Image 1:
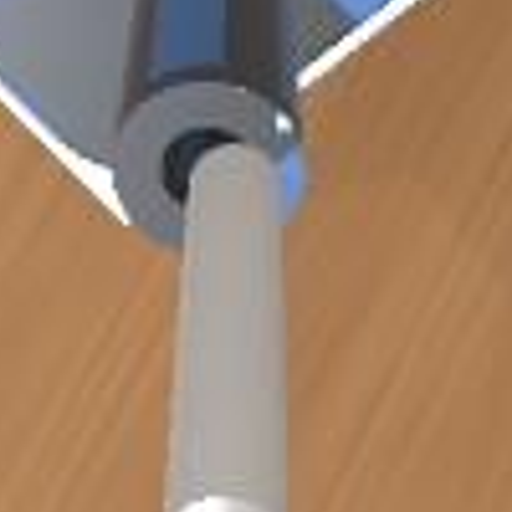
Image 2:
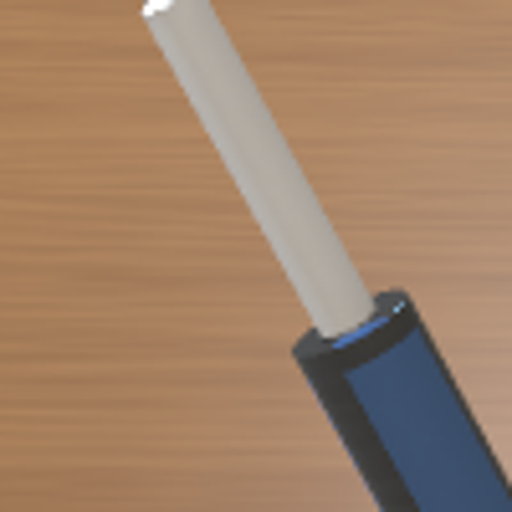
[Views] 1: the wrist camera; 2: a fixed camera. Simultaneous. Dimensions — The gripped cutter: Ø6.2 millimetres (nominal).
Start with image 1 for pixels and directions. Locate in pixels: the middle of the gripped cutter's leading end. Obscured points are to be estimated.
(234, 180)
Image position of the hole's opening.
(207, 170)
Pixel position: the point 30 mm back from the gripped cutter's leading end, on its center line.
(227, 461)
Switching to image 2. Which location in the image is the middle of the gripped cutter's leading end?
(351, 326)
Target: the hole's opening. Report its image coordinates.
(350, 323)
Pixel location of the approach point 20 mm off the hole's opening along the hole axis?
(255, 150)
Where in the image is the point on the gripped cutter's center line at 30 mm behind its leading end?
(205, 62)
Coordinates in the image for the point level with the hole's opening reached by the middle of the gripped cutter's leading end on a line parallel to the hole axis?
(352, 327)
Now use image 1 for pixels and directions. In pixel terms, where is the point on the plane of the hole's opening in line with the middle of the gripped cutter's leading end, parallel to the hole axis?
(234, 179)
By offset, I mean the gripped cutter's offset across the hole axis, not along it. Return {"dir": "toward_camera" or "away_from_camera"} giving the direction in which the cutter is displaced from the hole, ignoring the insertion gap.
{"dir": "away_from_camera"}
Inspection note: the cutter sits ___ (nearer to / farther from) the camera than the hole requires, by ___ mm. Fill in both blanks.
Farther from, 1 mm
